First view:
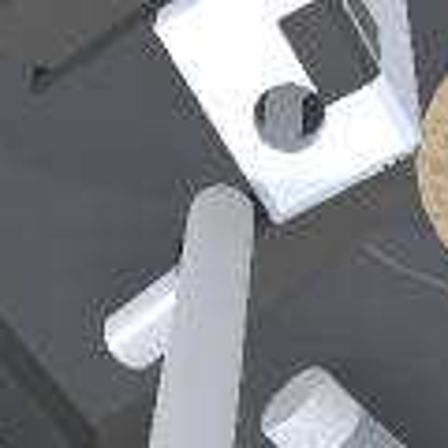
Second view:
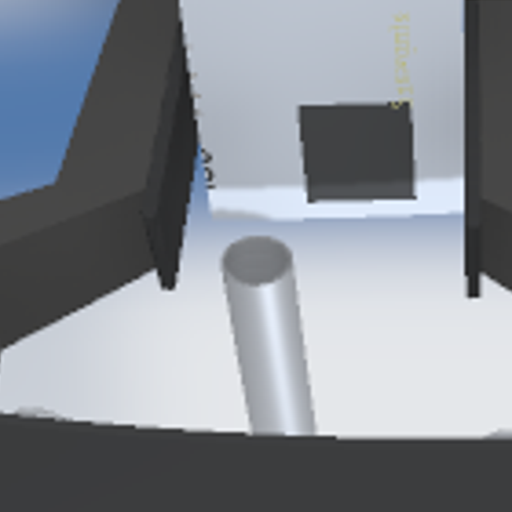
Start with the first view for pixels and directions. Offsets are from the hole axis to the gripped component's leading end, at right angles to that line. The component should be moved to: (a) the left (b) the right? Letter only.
b
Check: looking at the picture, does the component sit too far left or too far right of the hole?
Too far left
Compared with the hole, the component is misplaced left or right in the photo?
Left
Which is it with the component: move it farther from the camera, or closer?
Move it closer to the camera, 12.5 mm.
